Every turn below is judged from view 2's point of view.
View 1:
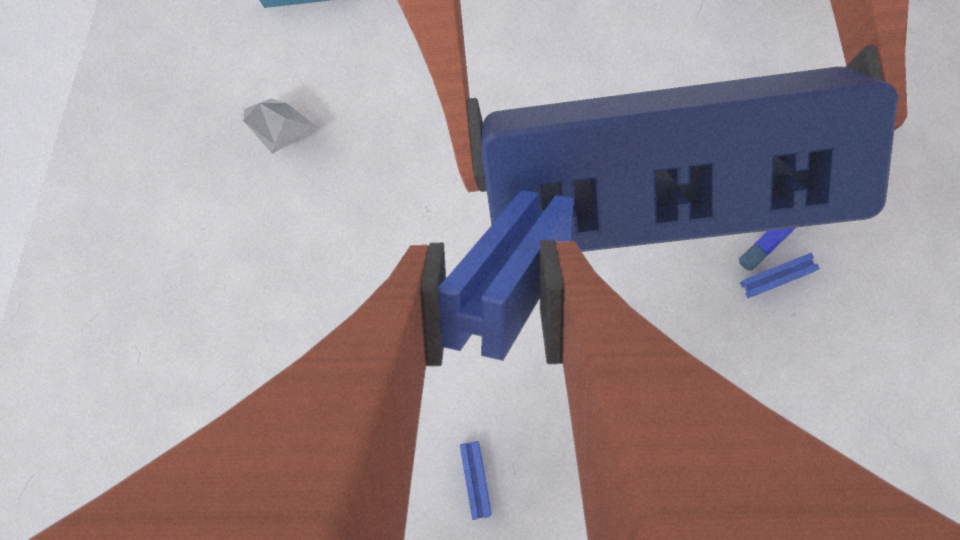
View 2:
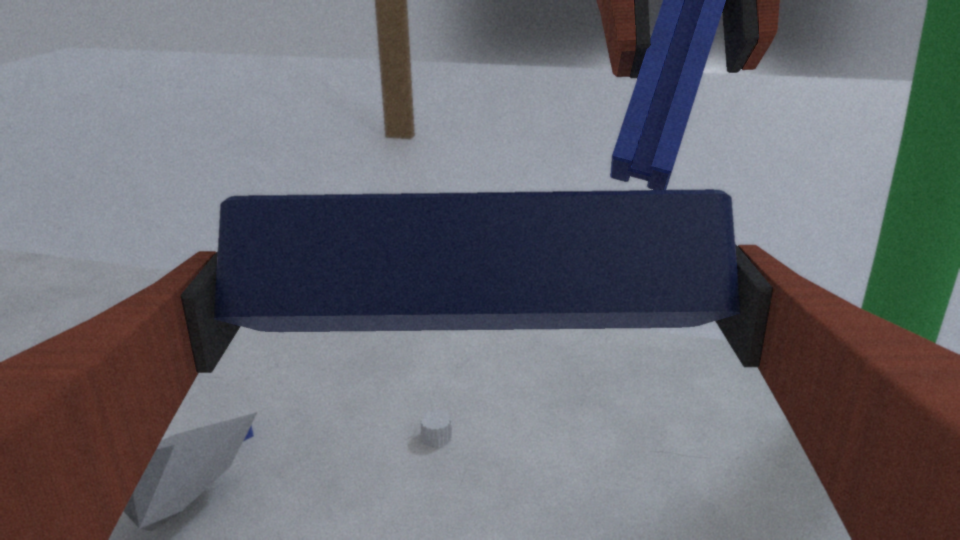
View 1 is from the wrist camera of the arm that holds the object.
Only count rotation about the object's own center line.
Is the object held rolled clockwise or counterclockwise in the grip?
counterclockwise

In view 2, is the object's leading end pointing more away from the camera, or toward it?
toward
